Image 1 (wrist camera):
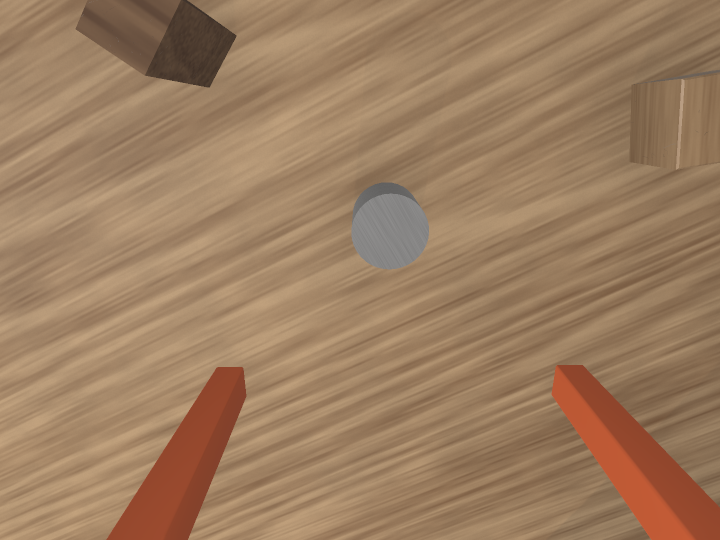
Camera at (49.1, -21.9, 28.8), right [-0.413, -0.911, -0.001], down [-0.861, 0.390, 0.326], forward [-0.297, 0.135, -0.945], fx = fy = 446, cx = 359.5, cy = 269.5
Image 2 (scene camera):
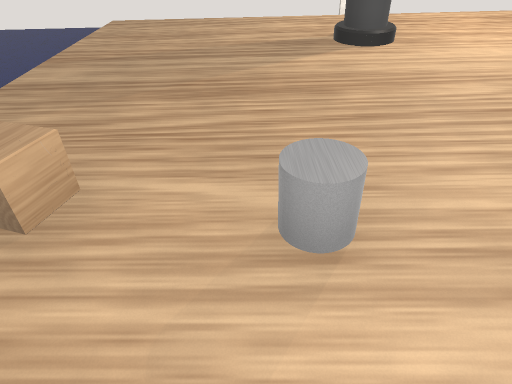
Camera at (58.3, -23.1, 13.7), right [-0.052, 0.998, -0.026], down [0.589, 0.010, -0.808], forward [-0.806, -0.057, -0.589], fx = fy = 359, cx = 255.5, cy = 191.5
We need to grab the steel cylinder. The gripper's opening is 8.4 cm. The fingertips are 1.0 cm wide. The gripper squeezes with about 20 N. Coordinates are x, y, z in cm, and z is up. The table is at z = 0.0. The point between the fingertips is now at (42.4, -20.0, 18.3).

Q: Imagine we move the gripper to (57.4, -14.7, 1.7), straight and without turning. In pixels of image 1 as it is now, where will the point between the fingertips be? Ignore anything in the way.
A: (175, 25)

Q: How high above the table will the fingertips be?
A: 1.7 cm

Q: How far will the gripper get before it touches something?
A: All the way
